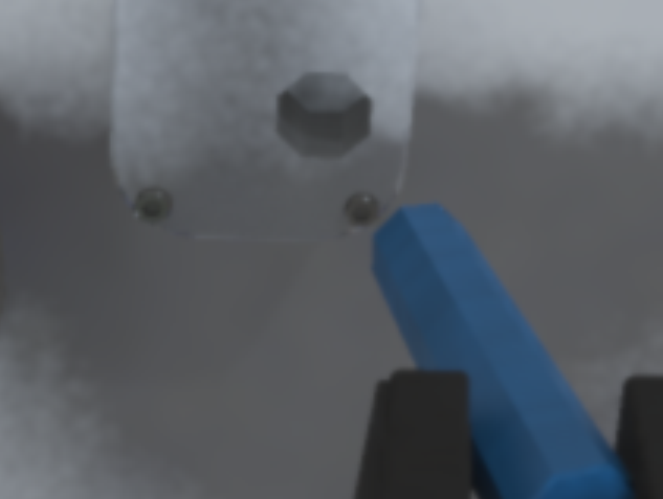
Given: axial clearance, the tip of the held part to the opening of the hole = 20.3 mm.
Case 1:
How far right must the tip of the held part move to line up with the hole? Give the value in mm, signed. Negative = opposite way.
-10.9
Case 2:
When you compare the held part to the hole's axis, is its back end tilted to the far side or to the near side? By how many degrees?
4 degrees to the near side
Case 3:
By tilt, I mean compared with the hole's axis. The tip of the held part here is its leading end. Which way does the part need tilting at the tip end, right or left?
Right
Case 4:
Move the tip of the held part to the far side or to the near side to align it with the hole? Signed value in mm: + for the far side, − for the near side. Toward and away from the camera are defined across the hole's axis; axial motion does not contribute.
-6.9
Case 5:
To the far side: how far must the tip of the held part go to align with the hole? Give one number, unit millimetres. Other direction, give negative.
-6.9
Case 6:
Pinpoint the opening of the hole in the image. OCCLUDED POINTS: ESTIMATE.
[324, 115]
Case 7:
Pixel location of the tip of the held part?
[416, 245]
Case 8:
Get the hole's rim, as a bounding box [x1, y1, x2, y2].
[275, 71, 372, 158]
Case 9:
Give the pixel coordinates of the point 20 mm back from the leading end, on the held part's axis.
[470, 341]
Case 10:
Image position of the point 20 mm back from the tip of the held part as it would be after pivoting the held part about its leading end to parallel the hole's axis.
[425, 358]
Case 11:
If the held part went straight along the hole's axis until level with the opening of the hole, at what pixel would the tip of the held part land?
[409, 161]
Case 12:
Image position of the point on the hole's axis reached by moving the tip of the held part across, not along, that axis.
[317, 195]
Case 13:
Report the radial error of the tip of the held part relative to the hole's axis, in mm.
12.9
